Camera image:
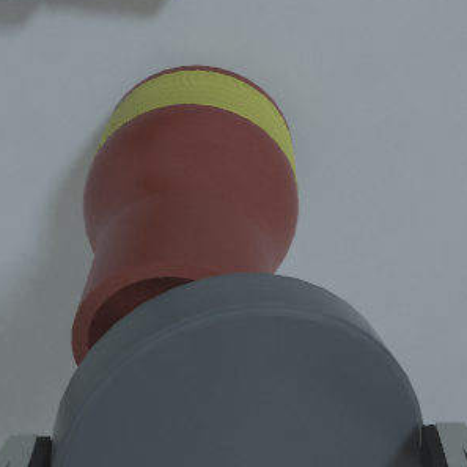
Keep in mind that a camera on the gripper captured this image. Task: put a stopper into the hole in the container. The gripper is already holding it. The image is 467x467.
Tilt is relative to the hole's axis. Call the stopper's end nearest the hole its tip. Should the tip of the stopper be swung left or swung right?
It should be swung right.
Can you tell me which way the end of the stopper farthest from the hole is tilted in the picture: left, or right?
Right
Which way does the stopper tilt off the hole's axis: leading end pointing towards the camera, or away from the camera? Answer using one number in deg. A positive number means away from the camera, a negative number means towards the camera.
12
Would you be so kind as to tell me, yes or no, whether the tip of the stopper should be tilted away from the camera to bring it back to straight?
No
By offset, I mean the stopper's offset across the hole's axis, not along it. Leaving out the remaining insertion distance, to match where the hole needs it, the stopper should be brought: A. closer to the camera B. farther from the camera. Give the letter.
B
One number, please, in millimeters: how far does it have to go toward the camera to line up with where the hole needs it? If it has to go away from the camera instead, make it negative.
-22 mm
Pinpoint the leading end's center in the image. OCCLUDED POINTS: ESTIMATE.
[211, 362]
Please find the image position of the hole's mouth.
[172, 346]
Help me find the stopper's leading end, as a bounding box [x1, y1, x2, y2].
[121, 279, 296, 441]
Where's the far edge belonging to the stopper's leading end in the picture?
[206, 440]
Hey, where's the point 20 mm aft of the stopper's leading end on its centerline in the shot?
[238, 454]
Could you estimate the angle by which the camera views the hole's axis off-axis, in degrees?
42°
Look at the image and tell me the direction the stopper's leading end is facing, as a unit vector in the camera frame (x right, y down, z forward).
[-0.20, -0.21, 0.96]
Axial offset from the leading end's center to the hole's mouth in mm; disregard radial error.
27 mm
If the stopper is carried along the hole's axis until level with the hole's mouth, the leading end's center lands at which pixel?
[217, 255]
